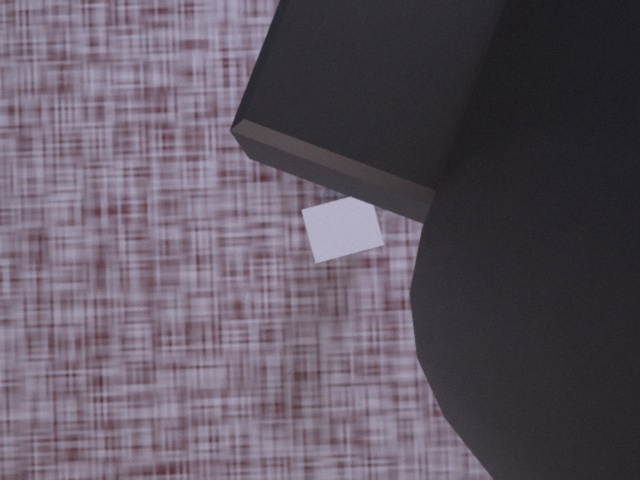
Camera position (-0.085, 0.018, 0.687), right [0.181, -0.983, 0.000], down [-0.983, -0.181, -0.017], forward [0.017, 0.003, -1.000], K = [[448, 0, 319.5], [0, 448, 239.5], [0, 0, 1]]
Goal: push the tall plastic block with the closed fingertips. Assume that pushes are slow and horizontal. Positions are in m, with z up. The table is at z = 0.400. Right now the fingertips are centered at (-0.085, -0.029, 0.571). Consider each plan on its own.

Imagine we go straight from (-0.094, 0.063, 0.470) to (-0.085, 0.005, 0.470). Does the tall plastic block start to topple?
Yes

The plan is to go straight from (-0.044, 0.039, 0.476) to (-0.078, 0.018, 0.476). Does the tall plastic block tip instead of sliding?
Yes
